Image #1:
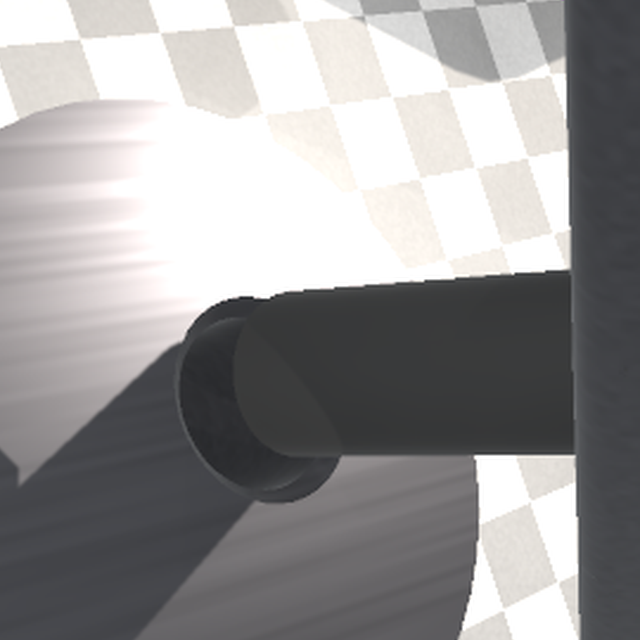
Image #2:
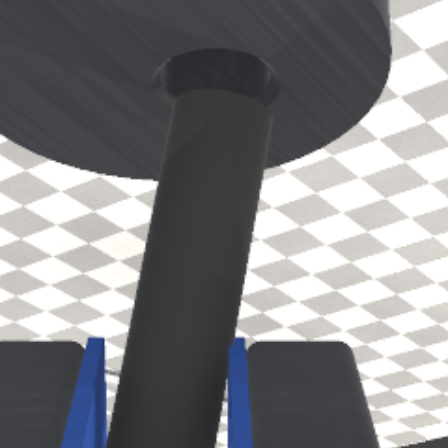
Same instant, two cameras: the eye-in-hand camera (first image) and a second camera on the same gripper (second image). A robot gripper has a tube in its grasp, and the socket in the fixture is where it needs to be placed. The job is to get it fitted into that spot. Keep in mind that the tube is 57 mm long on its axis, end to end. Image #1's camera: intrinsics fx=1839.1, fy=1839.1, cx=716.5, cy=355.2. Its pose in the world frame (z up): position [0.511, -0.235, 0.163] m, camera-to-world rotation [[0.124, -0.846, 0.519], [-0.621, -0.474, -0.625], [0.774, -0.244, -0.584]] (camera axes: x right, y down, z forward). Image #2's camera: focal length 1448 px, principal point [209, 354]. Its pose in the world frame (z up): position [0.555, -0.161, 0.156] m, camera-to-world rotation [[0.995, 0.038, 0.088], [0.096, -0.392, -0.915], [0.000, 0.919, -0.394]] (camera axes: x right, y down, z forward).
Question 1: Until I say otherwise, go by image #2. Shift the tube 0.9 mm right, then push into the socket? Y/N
No. That move goes the wrong way. Swing the tube's tail end 10 degrees right and 8 degrees to the near side, pivoting on its tip. Move the tube 0.9 mm left. Then guide it straight in.
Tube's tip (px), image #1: [297, 373]
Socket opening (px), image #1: [265, 399]
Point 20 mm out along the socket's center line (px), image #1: [471, 323]
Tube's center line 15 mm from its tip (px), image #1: [467, 366]
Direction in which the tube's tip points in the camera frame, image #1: [-0.83, 0.04, 0.56]
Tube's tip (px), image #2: [223, 112]
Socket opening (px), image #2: [215, 86]
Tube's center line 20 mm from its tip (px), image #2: [191, 284]
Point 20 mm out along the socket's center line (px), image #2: [215, 248]
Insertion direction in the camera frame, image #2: [0.00, -0.92, 0.39]
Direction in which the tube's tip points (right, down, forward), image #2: [0.17, -0.95, 0.26]
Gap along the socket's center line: 3.6 mm
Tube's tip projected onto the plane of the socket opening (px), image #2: [223, 85]
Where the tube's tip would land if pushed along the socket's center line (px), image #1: [263, 386]

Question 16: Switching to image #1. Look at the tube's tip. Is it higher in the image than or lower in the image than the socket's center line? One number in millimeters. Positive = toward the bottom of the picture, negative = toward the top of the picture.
-0.9

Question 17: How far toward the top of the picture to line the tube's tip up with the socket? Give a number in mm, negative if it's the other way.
-0.9
